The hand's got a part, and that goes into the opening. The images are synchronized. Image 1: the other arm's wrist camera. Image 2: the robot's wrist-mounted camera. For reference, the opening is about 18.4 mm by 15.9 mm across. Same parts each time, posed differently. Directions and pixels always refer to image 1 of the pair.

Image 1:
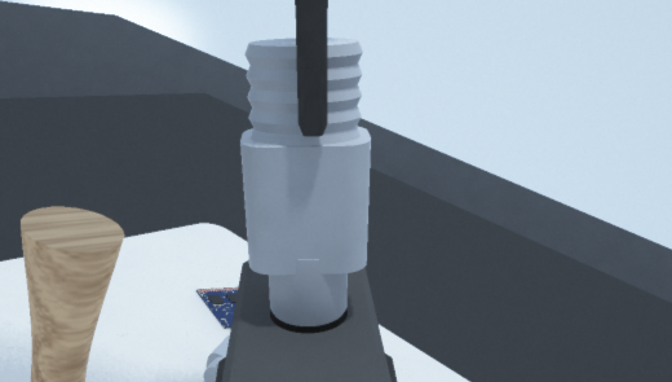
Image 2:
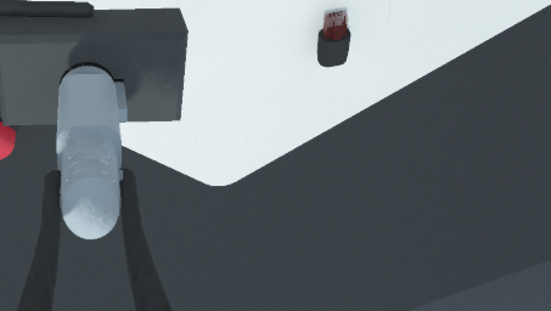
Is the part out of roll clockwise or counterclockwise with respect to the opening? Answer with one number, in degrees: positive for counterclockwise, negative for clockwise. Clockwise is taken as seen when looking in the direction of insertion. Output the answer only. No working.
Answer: 0

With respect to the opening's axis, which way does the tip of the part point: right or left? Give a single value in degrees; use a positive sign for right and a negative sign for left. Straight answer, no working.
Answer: 0

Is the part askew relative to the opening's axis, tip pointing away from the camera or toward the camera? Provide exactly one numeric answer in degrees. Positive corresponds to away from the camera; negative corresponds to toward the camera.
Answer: 0

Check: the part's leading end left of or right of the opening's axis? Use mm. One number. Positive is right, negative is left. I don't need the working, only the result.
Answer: 0.0

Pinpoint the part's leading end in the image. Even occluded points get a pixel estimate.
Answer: [308, 307]

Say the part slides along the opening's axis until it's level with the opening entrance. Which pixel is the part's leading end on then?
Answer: [308, 312]

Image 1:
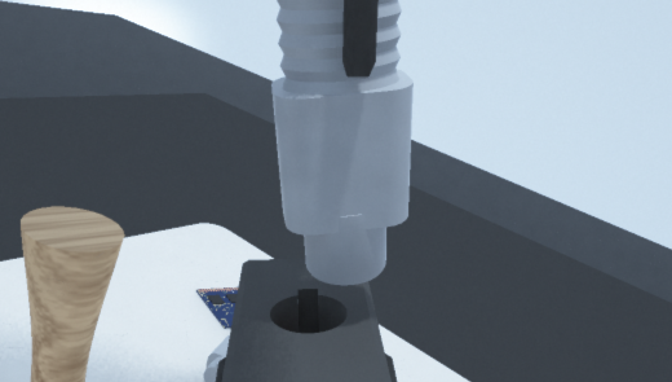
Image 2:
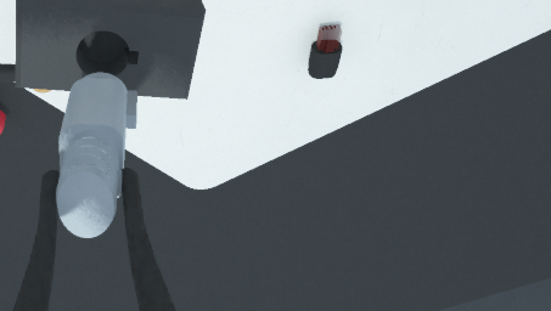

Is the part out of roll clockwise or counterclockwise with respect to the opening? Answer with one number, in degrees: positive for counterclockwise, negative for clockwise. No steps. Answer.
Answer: 6

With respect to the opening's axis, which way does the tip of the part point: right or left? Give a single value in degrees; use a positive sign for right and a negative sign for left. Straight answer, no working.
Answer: 2

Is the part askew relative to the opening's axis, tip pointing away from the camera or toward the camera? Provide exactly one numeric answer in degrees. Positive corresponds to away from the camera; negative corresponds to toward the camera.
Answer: 5

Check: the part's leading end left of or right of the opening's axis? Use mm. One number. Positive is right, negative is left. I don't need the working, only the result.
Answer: 7.4

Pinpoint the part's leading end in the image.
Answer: [345, 264]

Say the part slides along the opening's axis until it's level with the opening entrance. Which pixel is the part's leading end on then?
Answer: [345, 312]

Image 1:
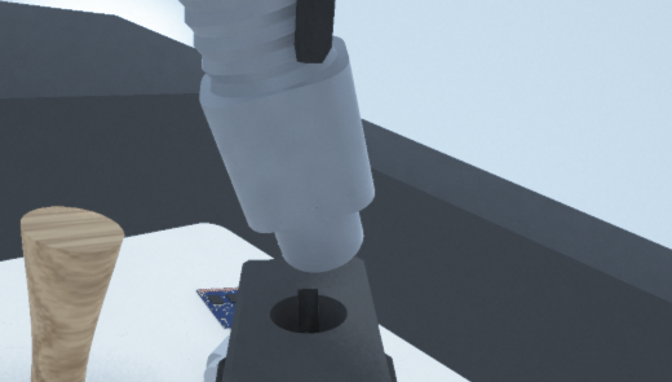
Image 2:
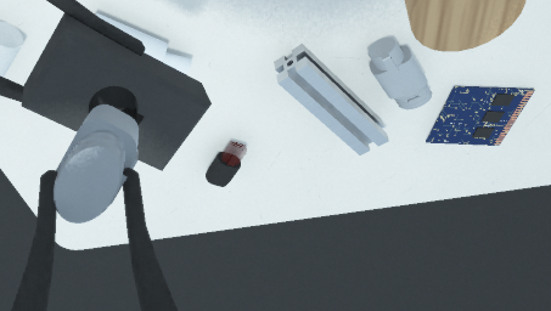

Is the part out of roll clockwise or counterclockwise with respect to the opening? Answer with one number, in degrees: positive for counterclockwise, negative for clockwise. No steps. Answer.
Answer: 1

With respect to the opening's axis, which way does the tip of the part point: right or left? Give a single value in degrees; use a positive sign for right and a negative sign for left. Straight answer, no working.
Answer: 12

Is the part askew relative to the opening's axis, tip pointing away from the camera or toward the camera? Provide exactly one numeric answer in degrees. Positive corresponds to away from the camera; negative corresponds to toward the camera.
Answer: 17

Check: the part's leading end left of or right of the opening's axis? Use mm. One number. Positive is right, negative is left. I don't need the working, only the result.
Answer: 2.9

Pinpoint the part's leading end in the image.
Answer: [323, 244]

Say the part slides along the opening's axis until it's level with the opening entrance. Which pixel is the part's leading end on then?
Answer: [323, 319]
